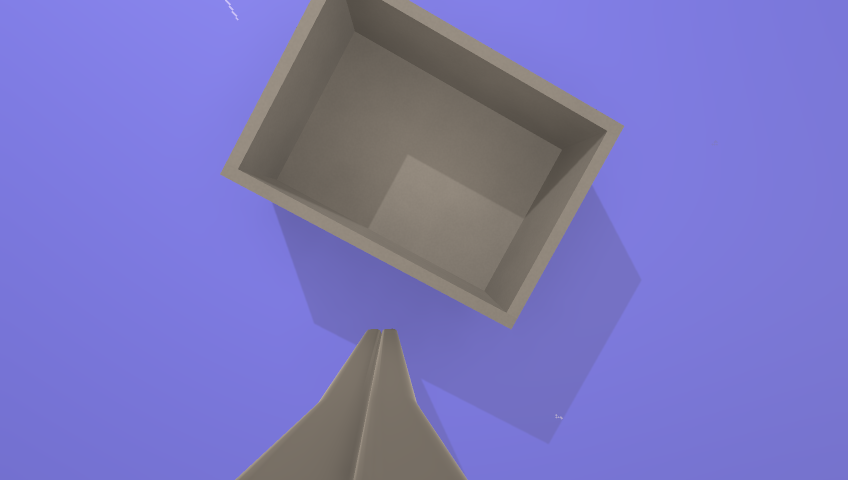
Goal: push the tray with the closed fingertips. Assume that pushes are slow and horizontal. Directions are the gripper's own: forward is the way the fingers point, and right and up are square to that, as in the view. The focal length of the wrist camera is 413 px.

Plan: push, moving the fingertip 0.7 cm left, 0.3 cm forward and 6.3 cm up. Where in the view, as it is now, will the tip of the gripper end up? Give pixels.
[361, 181]

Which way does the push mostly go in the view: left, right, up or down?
up

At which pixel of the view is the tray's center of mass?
[422, 160]

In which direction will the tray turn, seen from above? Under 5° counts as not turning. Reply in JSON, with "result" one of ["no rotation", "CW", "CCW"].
{"result": "CW"}
